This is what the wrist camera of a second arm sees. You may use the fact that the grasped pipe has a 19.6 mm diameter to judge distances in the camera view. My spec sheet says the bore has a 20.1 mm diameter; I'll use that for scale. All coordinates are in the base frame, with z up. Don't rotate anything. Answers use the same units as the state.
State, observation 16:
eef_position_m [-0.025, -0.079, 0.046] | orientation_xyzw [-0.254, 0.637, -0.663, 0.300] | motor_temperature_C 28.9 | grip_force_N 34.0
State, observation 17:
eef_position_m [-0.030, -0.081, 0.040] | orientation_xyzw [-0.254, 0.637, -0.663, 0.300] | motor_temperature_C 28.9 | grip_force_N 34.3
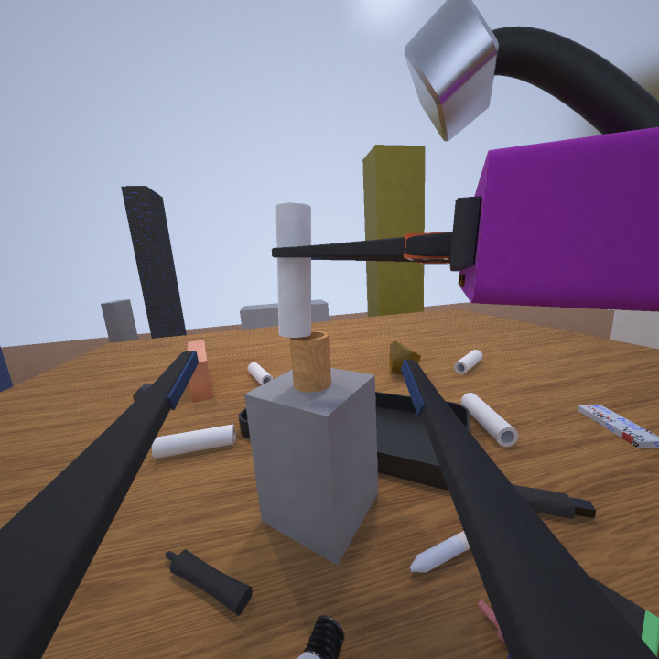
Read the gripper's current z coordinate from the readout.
0.040
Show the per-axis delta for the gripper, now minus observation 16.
[-0.005, -0.002, -0.006]
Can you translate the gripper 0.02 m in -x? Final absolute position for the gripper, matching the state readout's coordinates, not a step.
[-0.050, -0.081, 0.040]
